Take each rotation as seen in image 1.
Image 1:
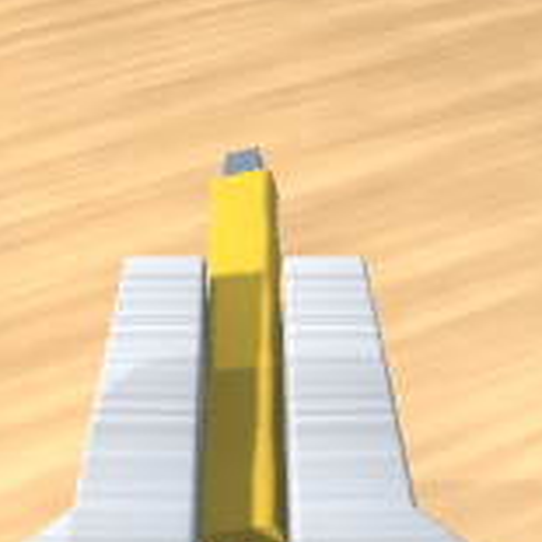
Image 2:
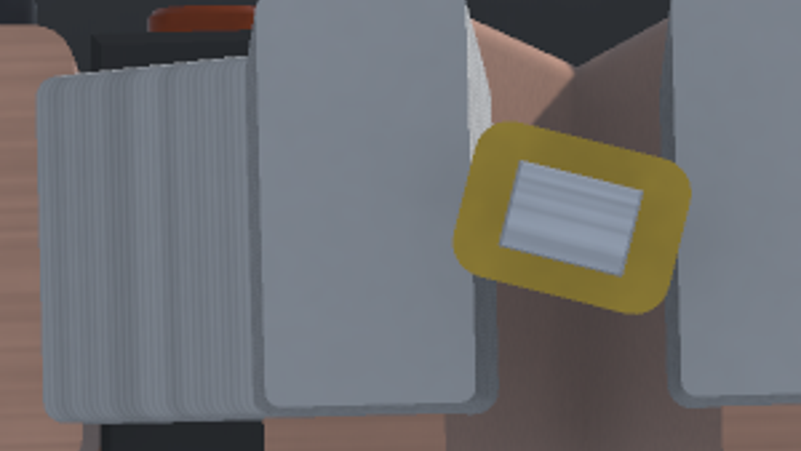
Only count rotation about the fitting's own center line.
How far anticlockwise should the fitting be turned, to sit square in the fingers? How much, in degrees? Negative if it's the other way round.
-16
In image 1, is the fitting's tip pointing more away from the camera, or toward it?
away
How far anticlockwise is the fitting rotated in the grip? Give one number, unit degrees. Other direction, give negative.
16
